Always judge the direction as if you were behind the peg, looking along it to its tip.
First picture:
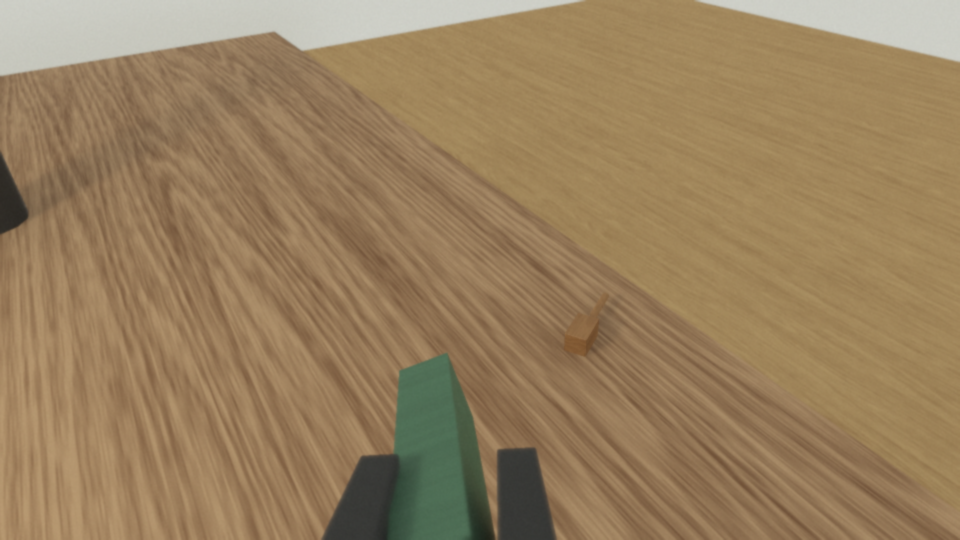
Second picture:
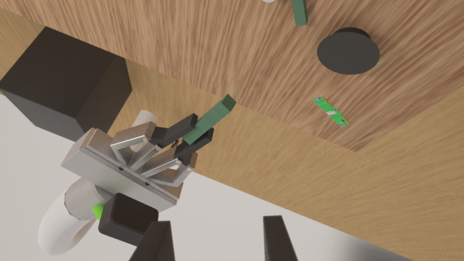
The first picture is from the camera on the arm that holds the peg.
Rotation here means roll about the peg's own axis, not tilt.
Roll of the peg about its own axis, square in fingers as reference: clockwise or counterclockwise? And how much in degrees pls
counterclockwise, 16°
